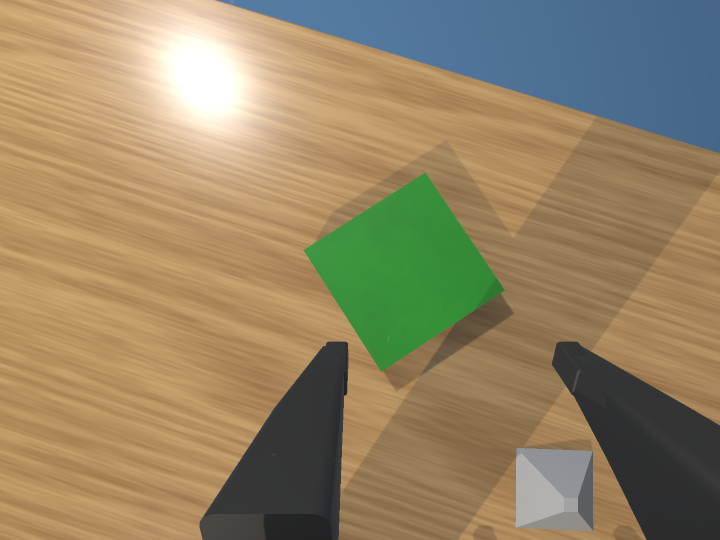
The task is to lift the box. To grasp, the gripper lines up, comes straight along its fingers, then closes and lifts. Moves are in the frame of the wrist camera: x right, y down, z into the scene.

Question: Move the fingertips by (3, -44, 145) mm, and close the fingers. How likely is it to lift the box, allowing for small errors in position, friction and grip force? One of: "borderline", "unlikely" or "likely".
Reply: unlikely

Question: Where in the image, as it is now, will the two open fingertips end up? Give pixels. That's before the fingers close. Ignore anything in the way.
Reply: (358, 247) and (460, 247)

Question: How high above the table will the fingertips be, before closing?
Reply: 8 mm
